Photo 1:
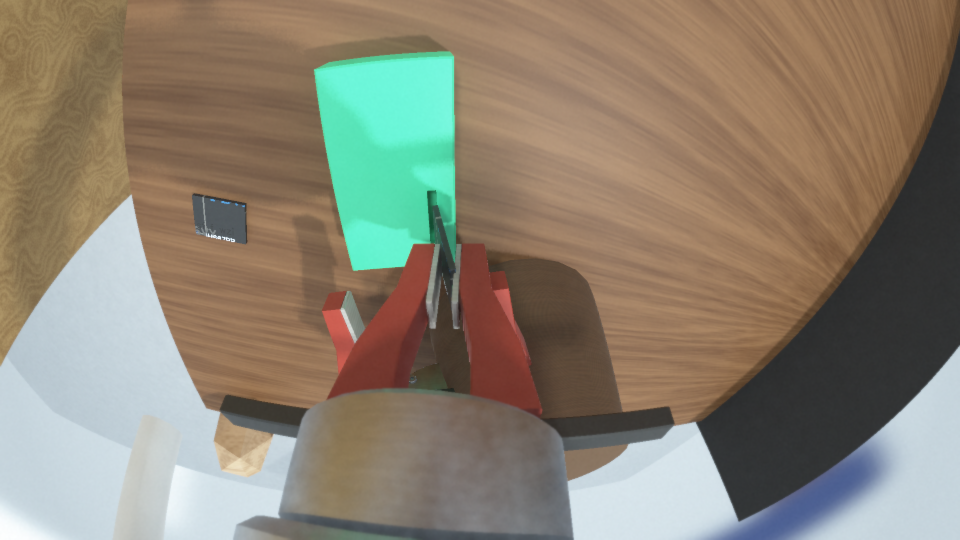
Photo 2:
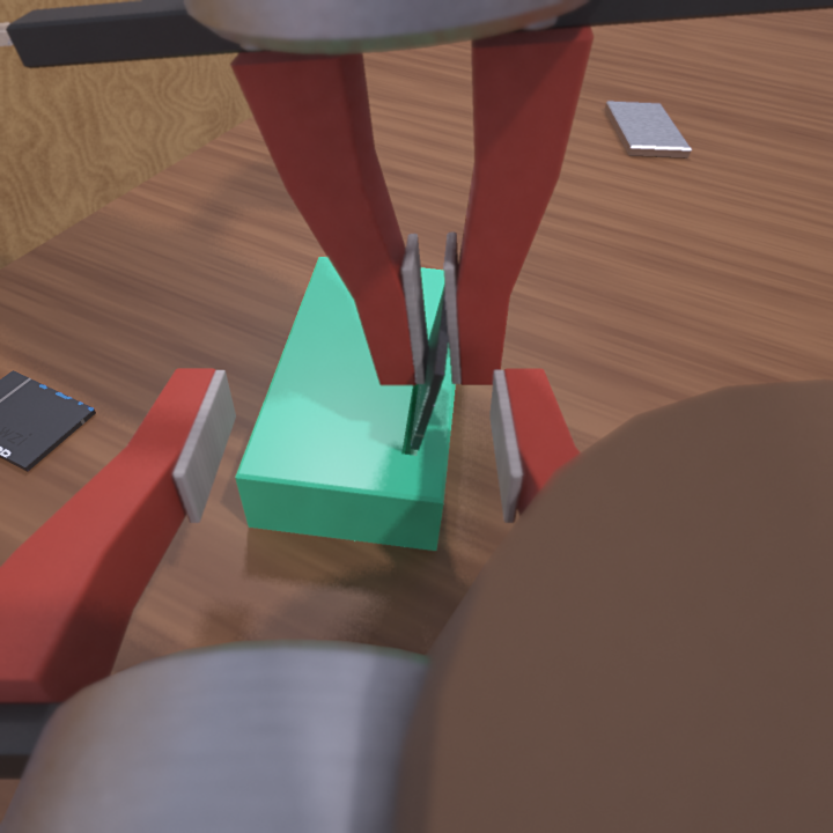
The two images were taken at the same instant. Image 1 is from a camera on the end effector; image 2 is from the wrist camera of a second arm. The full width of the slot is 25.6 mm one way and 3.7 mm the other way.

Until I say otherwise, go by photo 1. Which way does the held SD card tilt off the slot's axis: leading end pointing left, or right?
Left

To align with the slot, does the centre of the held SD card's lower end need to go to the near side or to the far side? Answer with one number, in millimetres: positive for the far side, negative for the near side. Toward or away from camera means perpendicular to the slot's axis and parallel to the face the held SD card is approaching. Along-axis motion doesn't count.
-1.5

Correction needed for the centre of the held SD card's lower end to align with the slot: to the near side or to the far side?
Near side

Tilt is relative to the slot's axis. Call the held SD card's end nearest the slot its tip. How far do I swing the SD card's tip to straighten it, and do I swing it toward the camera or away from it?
11°, away from the camera

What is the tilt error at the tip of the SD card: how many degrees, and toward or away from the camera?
11° toward the camera

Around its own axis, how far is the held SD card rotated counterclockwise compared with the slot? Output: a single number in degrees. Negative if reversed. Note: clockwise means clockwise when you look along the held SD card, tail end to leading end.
1
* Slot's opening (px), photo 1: [433, 218]
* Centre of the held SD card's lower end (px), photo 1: [436, 227]
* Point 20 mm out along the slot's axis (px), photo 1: [435, 247]
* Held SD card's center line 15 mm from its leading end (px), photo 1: [443, 255]
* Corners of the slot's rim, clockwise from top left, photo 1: [426, 190], [436, 190], [438, 243], [430, 243]
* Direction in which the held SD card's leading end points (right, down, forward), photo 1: [-0.26, -0.76, 0.60]
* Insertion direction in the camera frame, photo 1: [-0.15, -0.64, 0.75]
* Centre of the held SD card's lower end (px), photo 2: [420, 406]
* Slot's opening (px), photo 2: [415, 415]
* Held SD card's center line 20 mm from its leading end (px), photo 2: [434, 359]
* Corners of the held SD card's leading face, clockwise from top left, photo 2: [421, 366], [429, 367], [419, 450], [410, 449]
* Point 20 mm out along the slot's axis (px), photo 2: [419, 356]
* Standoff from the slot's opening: 4.9 mm
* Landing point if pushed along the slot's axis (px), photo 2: [418, 420]
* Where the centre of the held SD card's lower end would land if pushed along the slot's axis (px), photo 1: [435, 221]

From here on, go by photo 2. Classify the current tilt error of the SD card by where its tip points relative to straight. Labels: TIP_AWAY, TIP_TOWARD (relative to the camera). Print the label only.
TIP_AWAY

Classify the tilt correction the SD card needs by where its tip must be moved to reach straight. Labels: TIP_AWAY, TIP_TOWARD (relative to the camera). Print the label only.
TIP_TOWARD
